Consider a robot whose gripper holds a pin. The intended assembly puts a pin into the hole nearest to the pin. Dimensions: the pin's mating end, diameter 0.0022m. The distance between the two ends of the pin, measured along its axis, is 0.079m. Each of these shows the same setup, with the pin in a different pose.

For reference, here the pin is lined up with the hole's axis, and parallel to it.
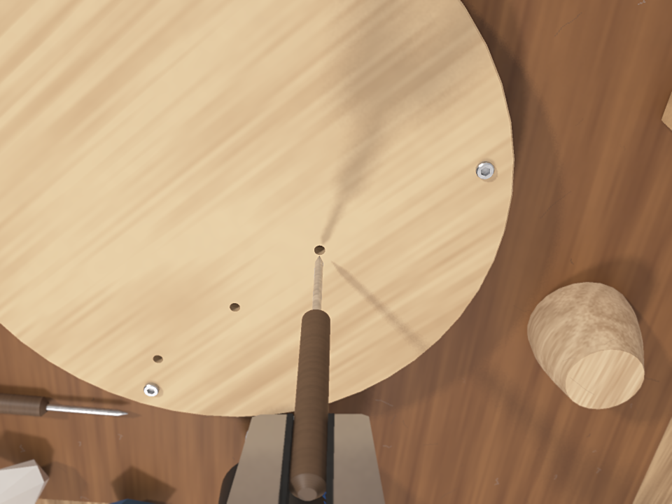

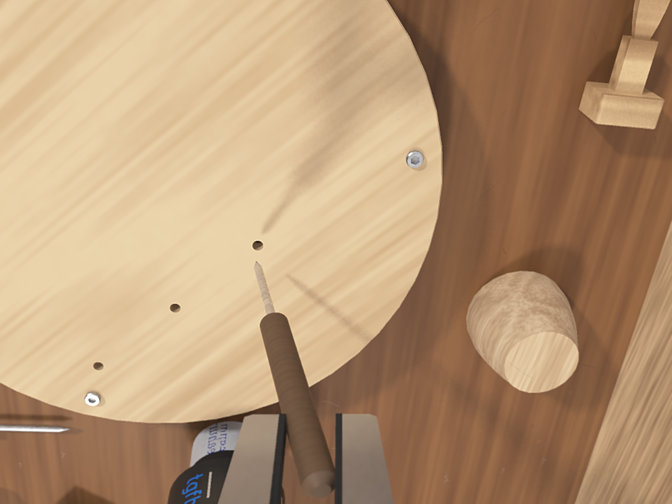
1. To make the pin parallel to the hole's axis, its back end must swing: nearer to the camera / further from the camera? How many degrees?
Nearer, 1.5 degrees
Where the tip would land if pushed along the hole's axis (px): [256, 248]
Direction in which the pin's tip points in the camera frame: [-0.24, -0.50, 0.83]
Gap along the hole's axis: 7.4 mm

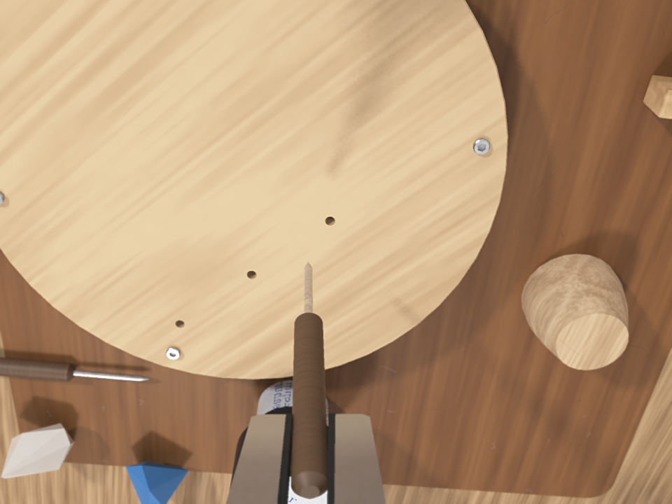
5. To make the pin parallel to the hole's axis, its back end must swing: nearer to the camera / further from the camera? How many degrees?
Further, 1.8 degrees
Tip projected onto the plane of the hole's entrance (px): [311, 220]
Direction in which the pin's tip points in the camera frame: [-0.04, -0.50, 0.87]
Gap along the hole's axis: 23.3 mm

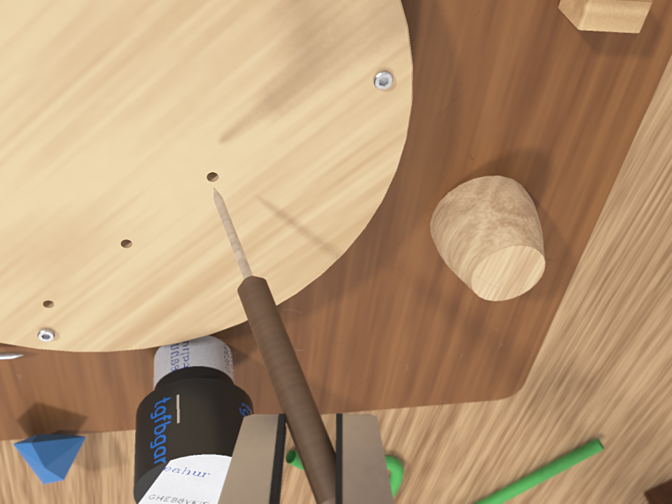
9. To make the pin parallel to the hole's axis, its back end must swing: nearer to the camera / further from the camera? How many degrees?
Nearer, 13.5 degrees
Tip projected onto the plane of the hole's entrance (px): [211, 163]
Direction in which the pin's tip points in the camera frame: [-0.37, -0.79, 0.49]
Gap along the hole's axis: 10.0 mm

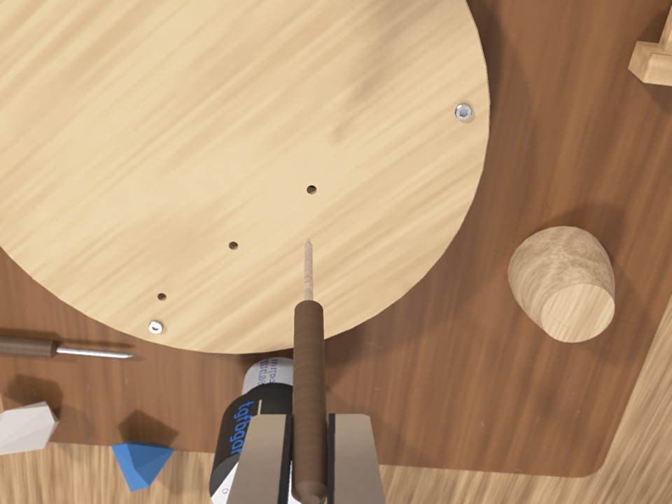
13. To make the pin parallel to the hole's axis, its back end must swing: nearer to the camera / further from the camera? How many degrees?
Nearer, 5.0 degrees
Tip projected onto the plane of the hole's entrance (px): [311, 194]
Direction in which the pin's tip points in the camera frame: [-0.04, -0.60, 0.80]
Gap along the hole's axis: 26.3 mm

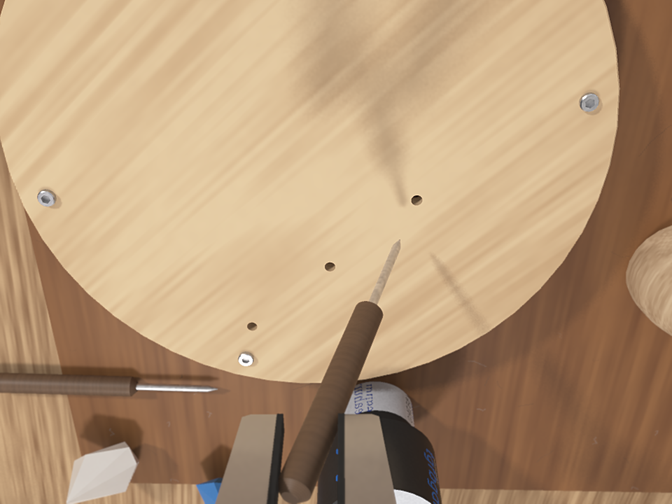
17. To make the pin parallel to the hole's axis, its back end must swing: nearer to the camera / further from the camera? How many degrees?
Nearer, 3.4 degrees
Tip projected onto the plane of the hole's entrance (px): [397, 223]
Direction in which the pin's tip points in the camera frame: [0.31, -0.59, 0.74]
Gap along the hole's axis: 8.7 mm

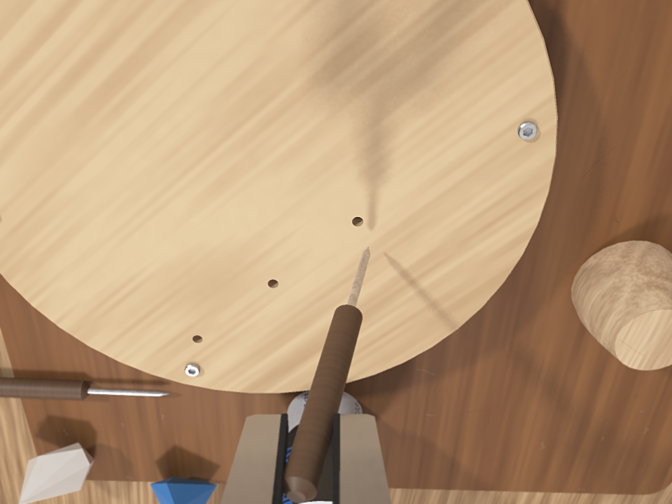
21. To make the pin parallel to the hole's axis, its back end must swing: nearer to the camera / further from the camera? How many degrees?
0.0 degrees
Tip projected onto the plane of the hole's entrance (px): [367, 238]
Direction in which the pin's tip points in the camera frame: [0.19, -0.56, 0.80]
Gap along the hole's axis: 4.2 mm
